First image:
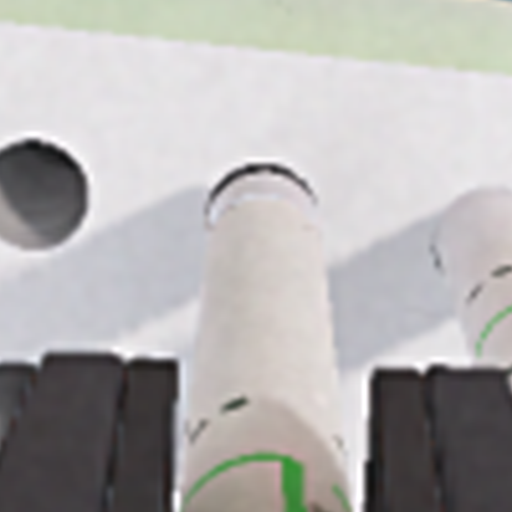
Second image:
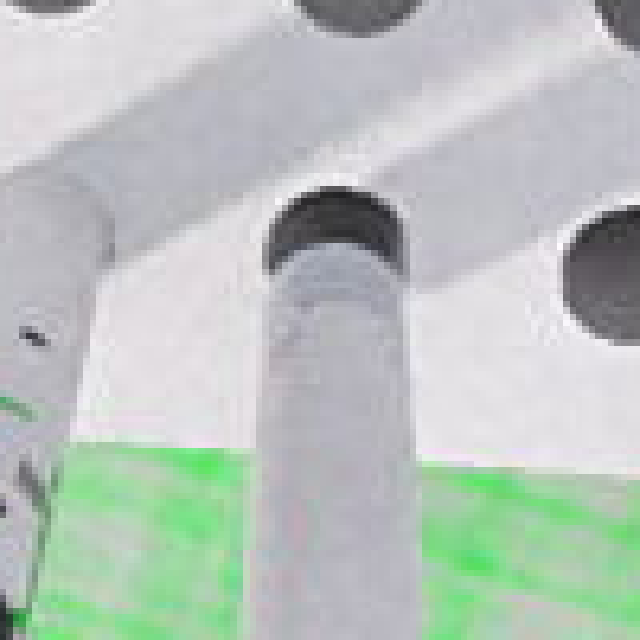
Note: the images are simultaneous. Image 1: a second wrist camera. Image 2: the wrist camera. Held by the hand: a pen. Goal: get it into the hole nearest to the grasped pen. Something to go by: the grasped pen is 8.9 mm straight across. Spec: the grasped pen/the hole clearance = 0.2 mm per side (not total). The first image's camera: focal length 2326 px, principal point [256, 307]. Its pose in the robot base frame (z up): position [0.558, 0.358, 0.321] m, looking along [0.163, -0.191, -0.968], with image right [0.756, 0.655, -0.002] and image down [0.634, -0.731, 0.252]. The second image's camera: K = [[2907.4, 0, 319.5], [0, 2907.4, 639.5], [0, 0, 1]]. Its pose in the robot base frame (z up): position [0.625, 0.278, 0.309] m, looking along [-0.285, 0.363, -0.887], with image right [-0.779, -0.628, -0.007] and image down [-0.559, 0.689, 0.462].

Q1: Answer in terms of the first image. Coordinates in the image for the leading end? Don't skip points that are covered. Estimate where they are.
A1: [263, 225]

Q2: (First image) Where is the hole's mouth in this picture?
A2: [262, 218]

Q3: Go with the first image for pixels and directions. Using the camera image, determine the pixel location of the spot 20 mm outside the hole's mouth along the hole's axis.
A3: [262, 277]

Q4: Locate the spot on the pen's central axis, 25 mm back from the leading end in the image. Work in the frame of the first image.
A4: [264, 304]

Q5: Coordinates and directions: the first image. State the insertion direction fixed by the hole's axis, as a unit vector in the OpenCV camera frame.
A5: [0.00, -0.25, 0.97]

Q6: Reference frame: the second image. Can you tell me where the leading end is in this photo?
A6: [335, 306]

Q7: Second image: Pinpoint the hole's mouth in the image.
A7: [336, 256]

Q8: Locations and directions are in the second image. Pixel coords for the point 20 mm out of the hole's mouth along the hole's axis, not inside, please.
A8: [336, 376]

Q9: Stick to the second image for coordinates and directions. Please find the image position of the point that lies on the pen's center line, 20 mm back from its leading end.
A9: [334, 436]

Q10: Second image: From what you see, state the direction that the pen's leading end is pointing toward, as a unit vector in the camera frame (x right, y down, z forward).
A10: [0.01, -0.46, 0.89]

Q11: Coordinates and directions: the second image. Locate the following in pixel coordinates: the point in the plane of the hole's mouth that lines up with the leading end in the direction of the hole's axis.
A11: [335, 270]

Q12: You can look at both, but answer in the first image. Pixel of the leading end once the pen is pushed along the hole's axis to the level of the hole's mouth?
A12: [263, 208]

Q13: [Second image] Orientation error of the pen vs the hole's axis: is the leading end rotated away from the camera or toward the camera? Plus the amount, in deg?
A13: 0°

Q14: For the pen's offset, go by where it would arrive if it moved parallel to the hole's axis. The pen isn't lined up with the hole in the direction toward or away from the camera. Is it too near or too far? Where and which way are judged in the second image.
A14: Too far

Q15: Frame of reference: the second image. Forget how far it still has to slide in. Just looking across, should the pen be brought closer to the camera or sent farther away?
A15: closer
